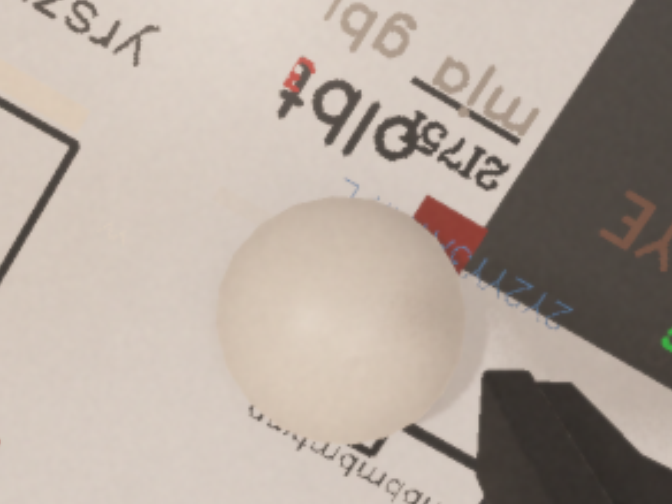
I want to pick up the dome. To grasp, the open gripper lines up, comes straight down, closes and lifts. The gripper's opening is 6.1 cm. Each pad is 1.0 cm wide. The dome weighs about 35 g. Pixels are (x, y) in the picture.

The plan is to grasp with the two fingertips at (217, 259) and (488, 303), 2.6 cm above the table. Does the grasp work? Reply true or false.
false
